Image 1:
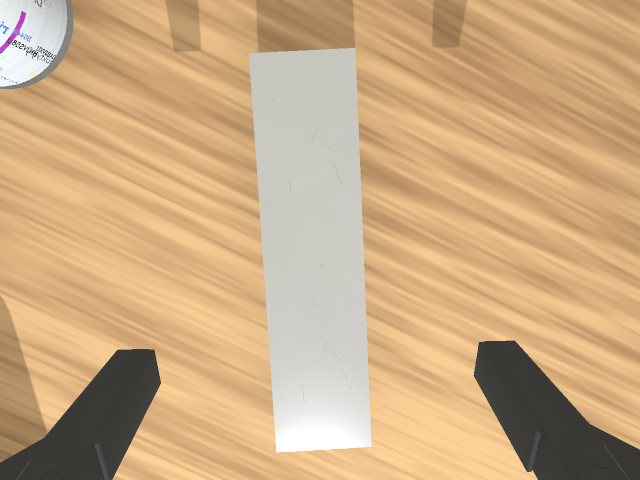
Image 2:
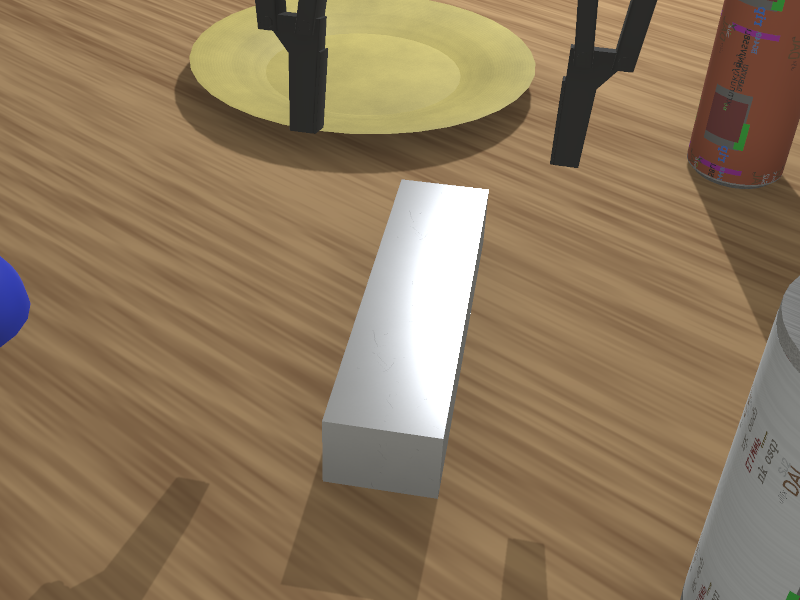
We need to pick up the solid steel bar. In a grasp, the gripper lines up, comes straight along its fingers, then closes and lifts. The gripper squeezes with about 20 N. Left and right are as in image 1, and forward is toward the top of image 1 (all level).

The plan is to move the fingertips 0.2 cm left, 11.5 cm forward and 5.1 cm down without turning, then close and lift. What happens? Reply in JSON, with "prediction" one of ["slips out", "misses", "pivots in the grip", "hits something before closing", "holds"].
{"prediction": "misses"}

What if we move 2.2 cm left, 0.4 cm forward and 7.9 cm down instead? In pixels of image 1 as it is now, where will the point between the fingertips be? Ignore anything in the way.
(270, 286)

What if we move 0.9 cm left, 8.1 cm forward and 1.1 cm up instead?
(280, 61)

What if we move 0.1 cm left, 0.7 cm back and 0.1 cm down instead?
(314, 384)

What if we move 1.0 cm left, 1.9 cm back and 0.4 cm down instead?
(284, 417)

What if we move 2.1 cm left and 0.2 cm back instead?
(245, 369)

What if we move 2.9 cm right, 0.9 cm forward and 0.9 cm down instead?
(410, 323)

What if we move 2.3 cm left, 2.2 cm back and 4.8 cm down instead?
(262, 366)
